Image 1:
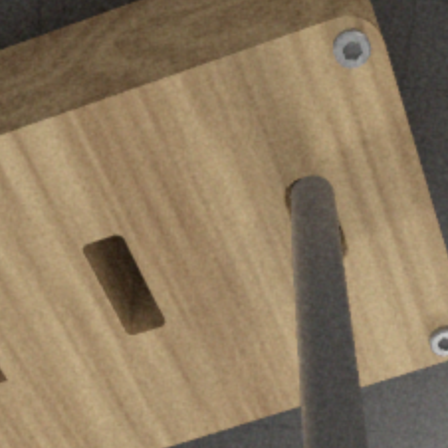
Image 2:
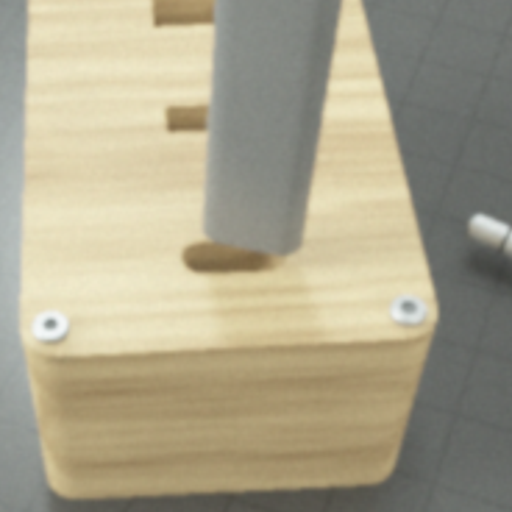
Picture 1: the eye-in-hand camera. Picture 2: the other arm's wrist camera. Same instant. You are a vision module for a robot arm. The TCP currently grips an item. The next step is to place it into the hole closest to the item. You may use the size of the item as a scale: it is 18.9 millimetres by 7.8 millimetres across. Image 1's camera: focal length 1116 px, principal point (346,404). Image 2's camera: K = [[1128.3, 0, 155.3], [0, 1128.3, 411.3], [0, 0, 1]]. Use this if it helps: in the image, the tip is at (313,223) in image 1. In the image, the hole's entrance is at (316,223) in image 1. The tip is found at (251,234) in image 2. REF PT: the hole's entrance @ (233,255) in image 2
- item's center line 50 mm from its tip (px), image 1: (327,381)
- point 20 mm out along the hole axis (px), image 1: (324,279)
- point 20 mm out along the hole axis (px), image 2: (238,175)
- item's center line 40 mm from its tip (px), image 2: (273,47)
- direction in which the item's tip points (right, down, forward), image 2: [-0.01, 0.59, 0.81]
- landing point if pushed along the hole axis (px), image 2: (250,254)
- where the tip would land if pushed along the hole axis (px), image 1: (311,209)
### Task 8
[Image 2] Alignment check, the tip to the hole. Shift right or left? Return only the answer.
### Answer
left
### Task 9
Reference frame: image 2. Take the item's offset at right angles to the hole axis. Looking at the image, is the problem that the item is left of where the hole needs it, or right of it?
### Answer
It's right of it.
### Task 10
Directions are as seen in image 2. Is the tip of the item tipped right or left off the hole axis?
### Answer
left
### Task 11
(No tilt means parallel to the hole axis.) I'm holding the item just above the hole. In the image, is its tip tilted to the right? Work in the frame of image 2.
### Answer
No
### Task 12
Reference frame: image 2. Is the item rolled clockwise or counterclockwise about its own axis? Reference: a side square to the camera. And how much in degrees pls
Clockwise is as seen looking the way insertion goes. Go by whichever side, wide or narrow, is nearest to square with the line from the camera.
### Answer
clockwise, 8°
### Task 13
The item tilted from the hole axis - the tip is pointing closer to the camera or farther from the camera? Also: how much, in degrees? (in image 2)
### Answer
closer, 1°
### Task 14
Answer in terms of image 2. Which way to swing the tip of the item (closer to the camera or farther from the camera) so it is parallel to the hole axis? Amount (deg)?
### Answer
farther, 1°
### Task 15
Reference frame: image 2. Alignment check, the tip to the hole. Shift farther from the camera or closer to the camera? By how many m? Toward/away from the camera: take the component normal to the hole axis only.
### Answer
closer, 0.0005 m
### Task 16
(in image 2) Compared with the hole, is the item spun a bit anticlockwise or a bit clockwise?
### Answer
clockwise
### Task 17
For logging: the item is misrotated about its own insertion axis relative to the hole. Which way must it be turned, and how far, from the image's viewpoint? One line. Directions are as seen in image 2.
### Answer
counterclockwise 18 degrees
